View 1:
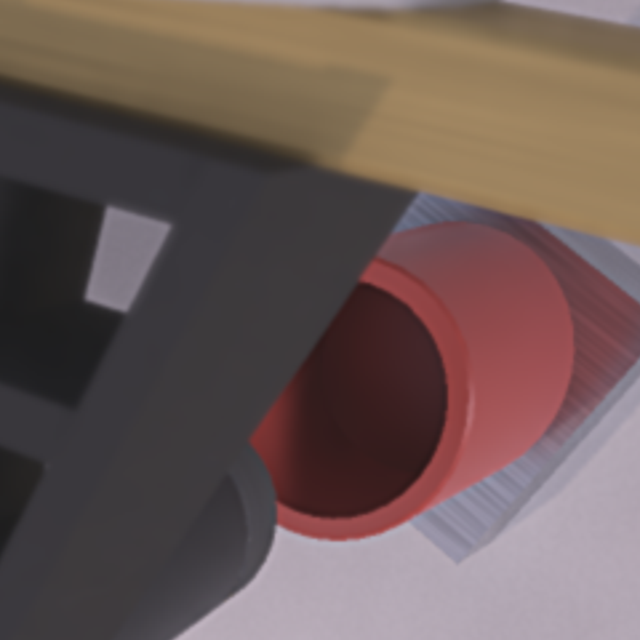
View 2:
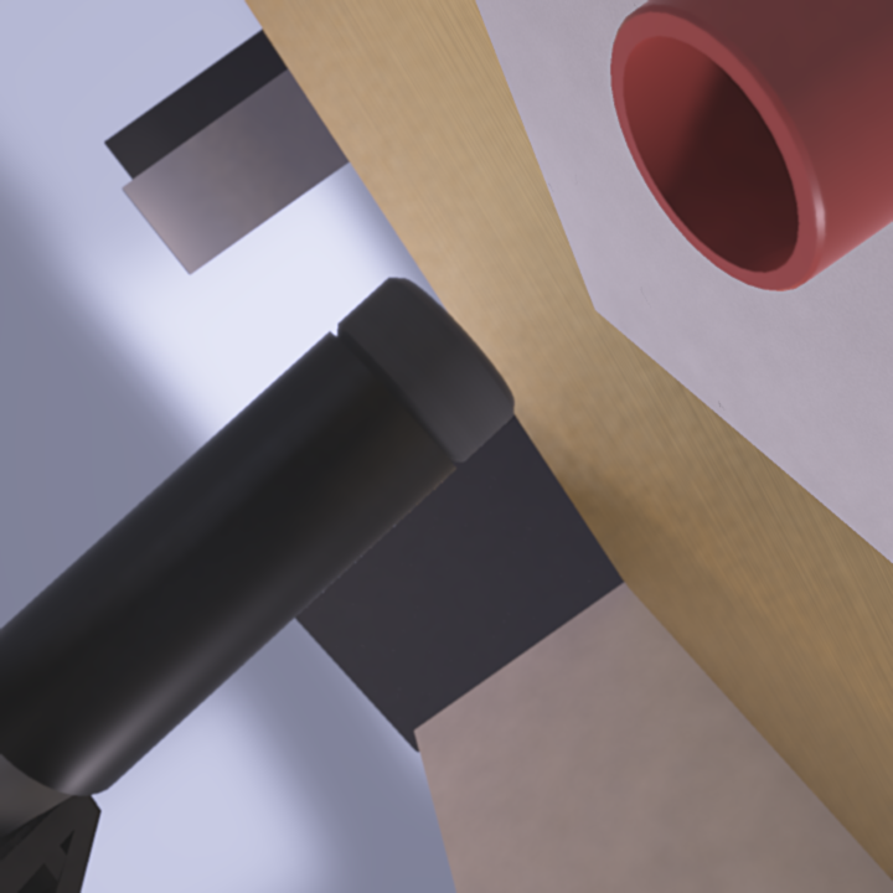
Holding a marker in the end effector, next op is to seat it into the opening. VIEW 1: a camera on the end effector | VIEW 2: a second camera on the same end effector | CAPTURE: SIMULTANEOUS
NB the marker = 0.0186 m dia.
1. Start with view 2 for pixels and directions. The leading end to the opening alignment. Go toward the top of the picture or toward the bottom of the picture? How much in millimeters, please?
0.4 mm up
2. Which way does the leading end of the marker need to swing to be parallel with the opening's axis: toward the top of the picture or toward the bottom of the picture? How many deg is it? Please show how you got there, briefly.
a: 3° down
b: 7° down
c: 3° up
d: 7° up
Leading end at (457, 341)
50 mm back along its center line: (84, 682)
If it were straight, that would be at (54, 627)
The difference has a component of 61.6 px toward the bottom of the picture
At about 10.04 px/mm, that's 61.6 / 10.04 = 6.1 mm
Its tail end leans asin(6.1 / 50) = 7° that way, so its leading end points toward the top of the picture
Final answer: b
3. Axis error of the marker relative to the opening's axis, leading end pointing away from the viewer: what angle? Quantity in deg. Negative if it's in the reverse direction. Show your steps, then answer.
If it were straight, the marker would be seen about 85° from end-on
It's seen about 82° from end-on
Its tail end leans 85 - 82 = 3° toward the viewer, so its leading end points away from the viewer
Final answer: 3
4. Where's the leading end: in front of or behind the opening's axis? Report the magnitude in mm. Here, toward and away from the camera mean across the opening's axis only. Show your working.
View 2: leading end at (457, 341), opening at (703, 162)
View 1: leading end at (184, 510), opening at (331, 402)
Let g be the gap along the axis, d the offset away from view 2's camera, and s the offset downward in view 2
s ≈ 0.4 mm
In view 2 it looks 27.6 mm out along the axis: 0.9 g + 0.43 d = 27.6
In view 1 it looks 4.2 mm across the axis (down is positive): 0.73 d + 0.68 s = 4.2
Solving: g = 28.1 mm, d = 5.4 mm
Final answer: 5.4 mm behind
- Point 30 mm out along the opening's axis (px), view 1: (187, 460)
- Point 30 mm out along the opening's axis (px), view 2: (442, 347)
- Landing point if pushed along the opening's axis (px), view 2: (685, 180)
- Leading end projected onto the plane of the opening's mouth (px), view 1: (316, 451)
